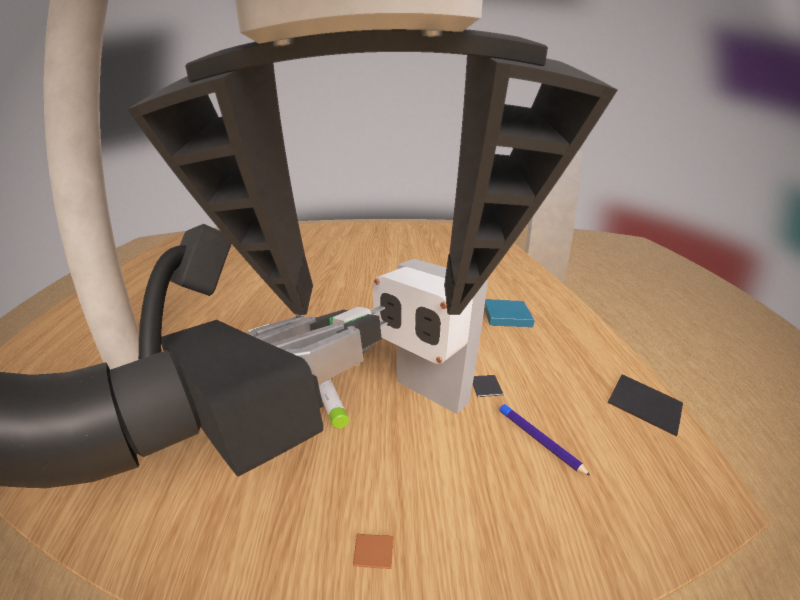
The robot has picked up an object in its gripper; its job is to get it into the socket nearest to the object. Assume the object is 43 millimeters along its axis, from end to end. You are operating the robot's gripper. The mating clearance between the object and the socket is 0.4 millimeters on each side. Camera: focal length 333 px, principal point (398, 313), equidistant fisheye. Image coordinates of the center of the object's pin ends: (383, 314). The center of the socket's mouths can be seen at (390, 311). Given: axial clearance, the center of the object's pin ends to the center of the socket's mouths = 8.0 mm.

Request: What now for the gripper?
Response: Turn the object 12° clockwise, as seen from its back end. Then guide it straight in.
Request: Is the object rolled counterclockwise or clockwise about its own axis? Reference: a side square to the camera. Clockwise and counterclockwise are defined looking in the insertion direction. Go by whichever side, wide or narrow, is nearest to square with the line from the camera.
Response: clockwise
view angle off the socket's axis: 49°
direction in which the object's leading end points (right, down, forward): [0.66, -0.33, 0.67]
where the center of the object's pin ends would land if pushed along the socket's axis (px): (390, 311)
